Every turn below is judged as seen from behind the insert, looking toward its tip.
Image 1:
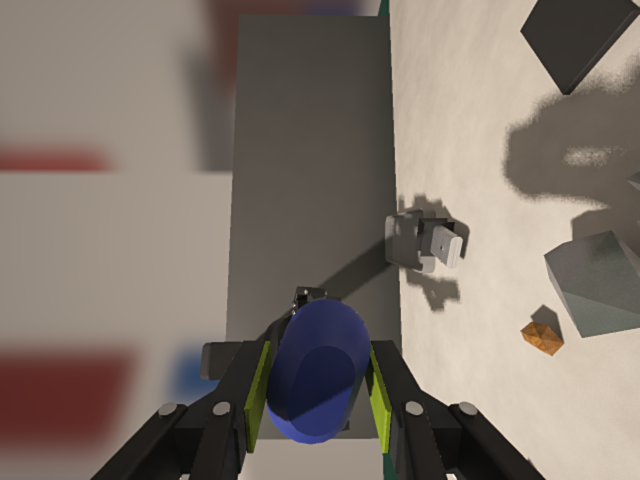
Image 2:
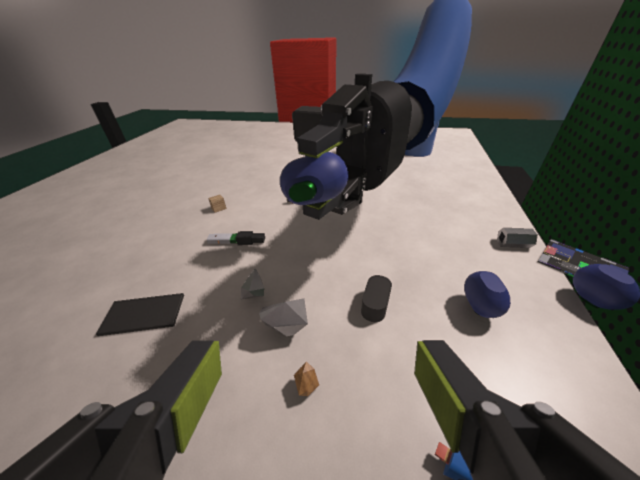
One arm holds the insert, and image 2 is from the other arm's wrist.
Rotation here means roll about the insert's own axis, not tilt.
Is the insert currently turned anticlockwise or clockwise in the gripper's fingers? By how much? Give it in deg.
Clockwise, 20°
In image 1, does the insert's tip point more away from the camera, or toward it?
Away
